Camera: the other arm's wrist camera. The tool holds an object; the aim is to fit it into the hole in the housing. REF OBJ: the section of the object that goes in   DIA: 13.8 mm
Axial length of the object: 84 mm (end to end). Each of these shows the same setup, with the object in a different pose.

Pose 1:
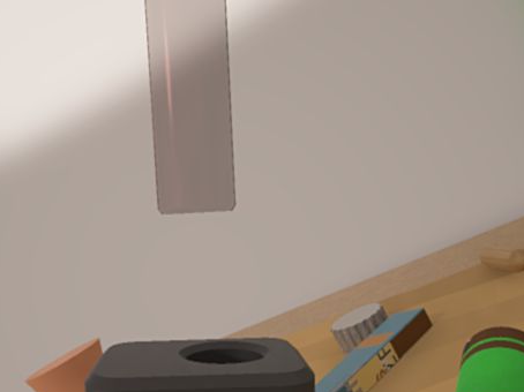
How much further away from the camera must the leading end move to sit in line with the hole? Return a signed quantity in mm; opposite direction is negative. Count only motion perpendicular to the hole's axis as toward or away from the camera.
1
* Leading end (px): (197, 212)

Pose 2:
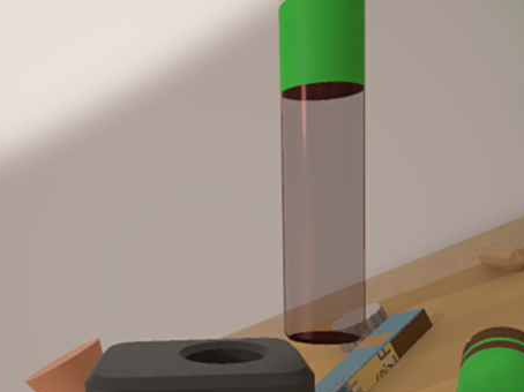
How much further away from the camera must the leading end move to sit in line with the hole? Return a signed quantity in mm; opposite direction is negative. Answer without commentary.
3
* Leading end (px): (324, 337)

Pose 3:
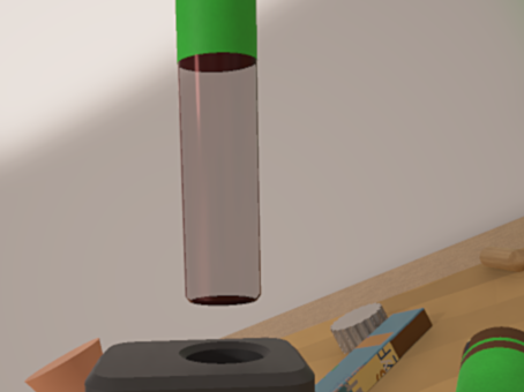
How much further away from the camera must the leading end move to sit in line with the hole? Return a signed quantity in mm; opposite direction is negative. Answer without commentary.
0
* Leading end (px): (223, 300)

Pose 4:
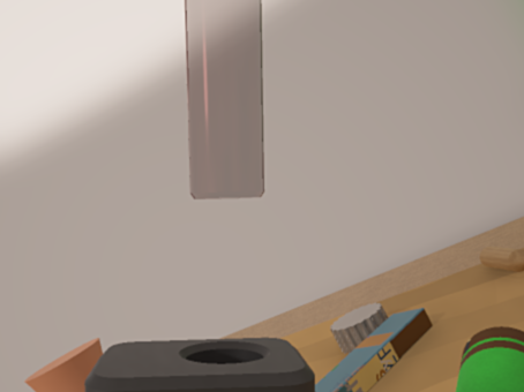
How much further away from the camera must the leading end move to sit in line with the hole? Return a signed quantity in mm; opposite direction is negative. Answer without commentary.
-5
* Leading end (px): (227, 198)

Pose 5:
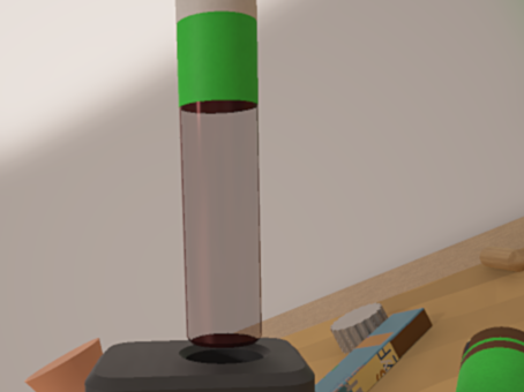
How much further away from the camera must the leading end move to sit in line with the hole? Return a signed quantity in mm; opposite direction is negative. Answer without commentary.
0
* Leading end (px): (224, 340)

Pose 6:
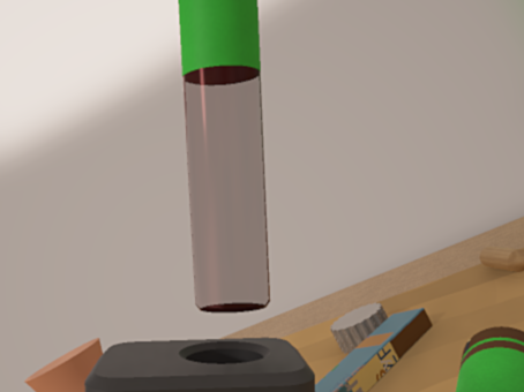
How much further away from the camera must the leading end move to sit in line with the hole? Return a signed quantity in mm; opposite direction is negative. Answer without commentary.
-1
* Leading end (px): (232, 307)

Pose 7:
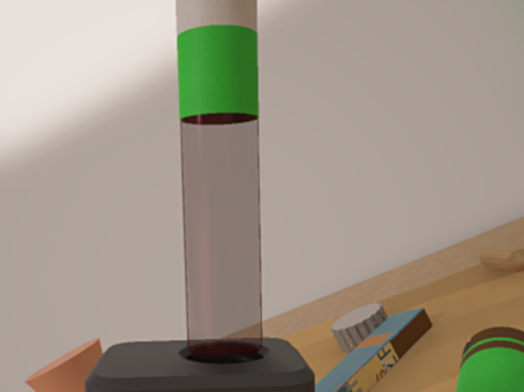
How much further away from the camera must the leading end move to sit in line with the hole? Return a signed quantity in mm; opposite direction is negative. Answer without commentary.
0
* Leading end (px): (224, 350)

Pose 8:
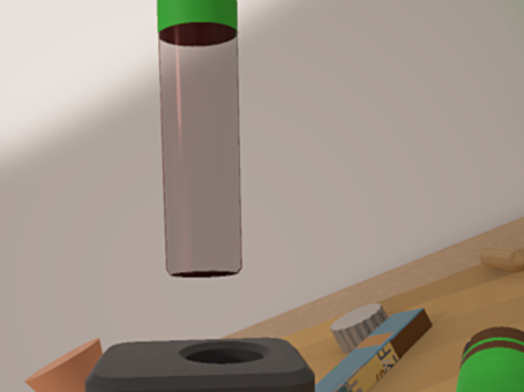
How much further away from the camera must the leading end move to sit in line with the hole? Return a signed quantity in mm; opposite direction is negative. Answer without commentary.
0
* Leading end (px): (204, 274)
